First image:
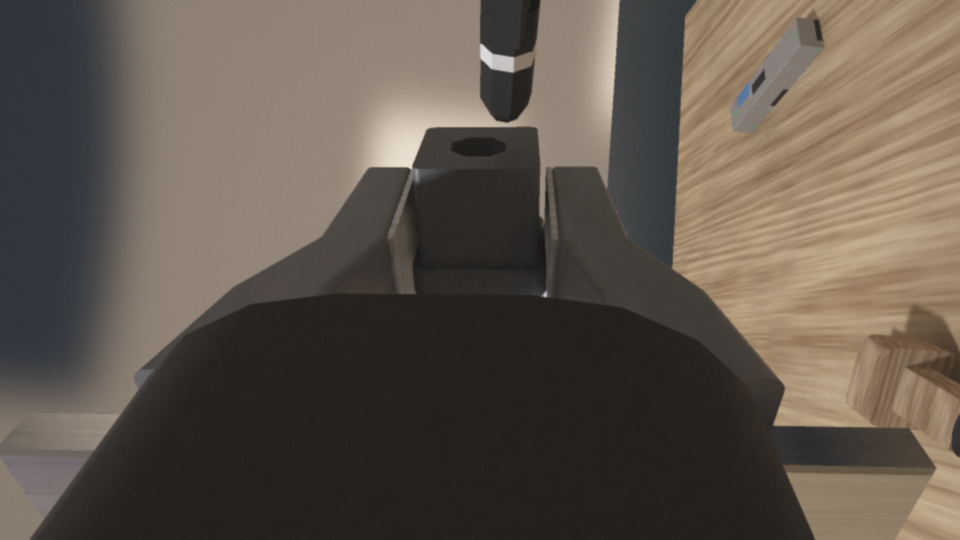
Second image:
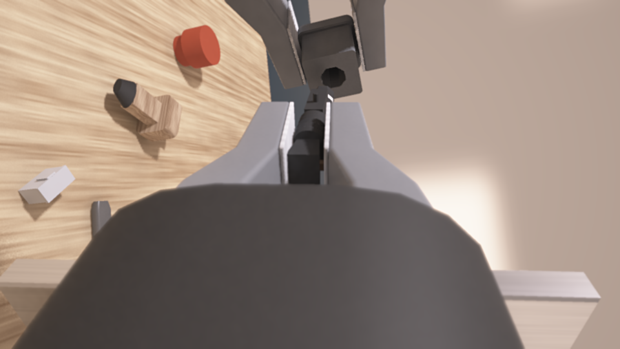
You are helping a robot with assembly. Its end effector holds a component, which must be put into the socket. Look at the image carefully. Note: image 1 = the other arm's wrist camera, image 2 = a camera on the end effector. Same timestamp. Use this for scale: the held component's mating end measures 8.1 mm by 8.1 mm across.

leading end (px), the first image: (504, 113)
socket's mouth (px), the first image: (479, 146)
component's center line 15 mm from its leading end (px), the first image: (509, 33)
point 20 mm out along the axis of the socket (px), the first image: (475, 23)
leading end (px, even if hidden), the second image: (324, 93)
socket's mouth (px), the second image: (333, 77)
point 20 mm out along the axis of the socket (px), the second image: (337, 111)
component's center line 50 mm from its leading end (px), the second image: (309, 150)
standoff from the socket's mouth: 5 mm
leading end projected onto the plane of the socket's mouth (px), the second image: (323, 85)
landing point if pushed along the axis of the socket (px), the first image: (505, 141)
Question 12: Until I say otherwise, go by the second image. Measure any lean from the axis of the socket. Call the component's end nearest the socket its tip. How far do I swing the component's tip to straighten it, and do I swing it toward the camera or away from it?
20°, toward the camera
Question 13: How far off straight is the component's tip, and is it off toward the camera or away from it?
20°, away from the camera
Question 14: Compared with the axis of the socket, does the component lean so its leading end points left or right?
right
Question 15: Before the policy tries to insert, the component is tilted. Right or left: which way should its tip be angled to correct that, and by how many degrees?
Left, 6 degrees
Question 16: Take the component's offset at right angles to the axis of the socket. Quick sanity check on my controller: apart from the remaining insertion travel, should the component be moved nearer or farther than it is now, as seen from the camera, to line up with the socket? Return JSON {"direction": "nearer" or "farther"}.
{"direction": "nearer"}
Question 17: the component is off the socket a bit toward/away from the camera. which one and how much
away, 3 mm
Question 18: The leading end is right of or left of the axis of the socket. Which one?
left
